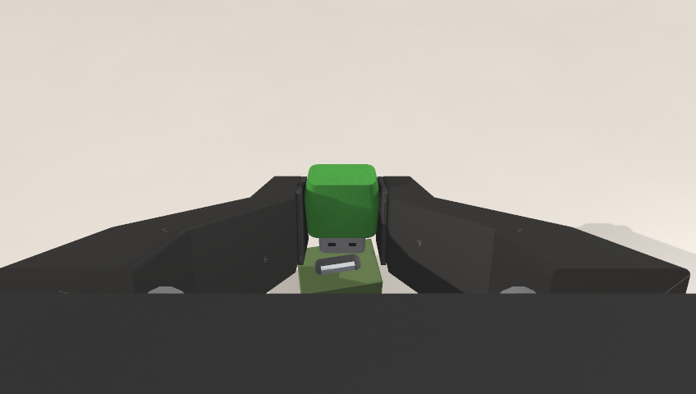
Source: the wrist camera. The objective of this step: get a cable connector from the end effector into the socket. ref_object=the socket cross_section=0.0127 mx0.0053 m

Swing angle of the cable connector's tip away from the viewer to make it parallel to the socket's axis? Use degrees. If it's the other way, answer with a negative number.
-1

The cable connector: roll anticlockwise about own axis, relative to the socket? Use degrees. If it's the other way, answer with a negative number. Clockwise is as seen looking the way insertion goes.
-9

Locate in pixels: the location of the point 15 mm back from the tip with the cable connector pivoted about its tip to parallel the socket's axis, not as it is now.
[340, 209]

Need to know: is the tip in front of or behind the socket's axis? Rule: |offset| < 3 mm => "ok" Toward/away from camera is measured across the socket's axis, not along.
ok

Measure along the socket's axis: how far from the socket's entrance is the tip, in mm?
8 mm

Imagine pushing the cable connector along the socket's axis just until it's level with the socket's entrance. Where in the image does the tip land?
[342, 263]

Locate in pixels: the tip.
[342, 246]

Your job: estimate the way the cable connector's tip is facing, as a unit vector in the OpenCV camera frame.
[0.00, 0.69, 0.73]

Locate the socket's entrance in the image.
[337, 264]

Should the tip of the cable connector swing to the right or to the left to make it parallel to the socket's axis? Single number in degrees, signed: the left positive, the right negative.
-1

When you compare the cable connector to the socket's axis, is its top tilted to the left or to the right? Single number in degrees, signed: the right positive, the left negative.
1

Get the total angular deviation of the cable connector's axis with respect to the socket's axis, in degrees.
1°
